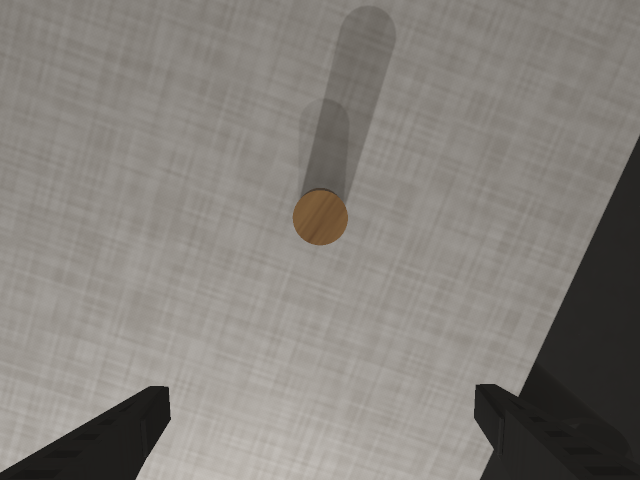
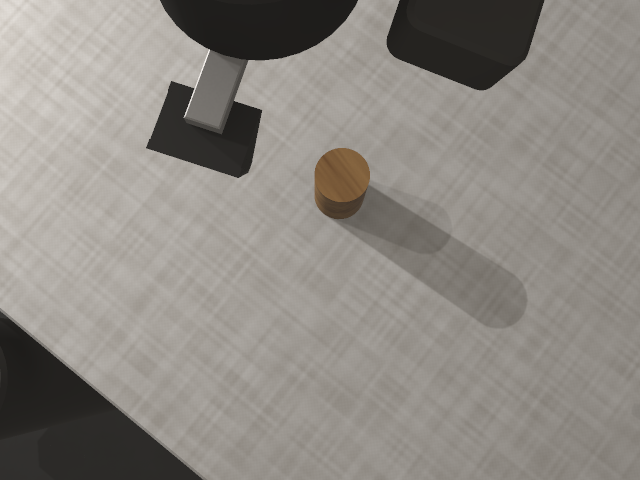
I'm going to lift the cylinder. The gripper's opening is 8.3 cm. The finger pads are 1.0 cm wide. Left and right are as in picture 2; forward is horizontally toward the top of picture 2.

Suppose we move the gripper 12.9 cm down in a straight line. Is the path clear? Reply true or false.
true
